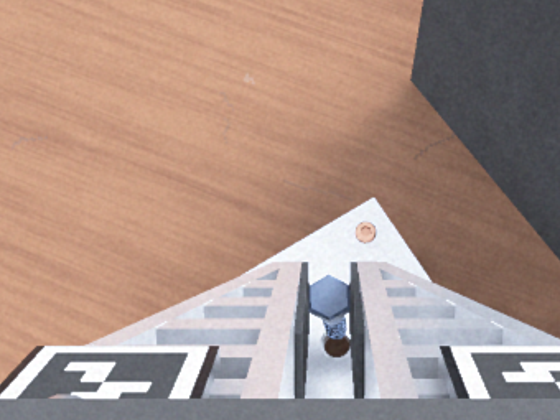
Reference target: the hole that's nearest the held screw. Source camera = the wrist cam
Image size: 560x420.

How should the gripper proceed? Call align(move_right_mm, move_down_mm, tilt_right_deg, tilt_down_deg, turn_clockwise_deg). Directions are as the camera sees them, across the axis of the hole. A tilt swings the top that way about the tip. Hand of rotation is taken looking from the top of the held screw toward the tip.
align(0.0, 1.2, 2, 0, 0)
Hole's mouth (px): (336, 343)
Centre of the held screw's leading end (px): (336, 329)
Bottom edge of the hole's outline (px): (336, 357)
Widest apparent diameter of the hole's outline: 27 px
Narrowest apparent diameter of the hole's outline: 27 px
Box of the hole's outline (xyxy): [323, 329, 350, 357]
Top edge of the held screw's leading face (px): (336, 318)
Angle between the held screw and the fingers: 32.5°
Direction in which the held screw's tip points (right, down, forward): [0.05, 0.35, 0.94]
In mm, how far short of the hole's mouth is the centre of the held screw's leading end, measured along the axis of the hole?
Unclear when looking along the axis: probably 0 to 13 mm. A look from the side would help.
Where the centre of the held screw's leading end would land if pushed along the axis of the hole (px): (336, 337)
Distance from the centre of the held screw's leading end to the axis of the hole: 1 mm
